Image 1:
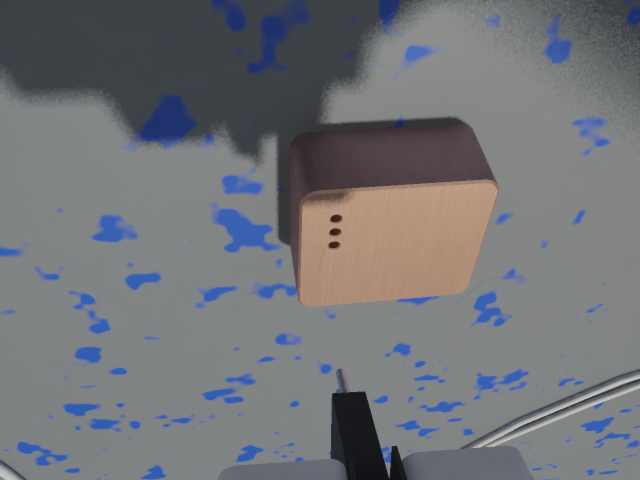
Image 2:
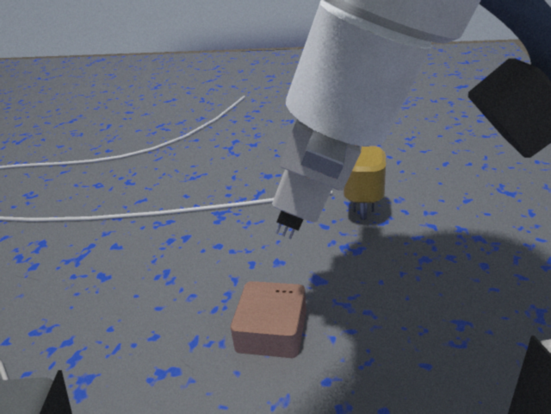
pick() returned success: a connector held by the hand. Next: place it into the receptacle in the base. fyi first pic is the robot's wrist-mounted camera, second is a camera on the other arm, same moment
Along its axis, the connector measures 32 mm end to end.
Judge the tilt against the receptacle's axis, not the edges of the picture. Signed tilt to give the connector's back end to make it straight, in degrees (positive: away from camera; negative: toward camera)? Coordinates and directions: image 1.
+23°
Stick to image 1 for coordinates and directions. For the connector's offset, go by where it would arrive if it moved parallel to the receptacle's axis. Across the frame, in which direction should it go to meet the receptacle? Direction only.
right
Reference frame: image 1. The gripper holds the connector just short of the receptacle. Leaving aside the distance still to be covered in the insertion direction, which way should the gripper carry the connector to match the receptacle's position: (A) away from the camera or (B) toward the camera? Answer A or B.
A
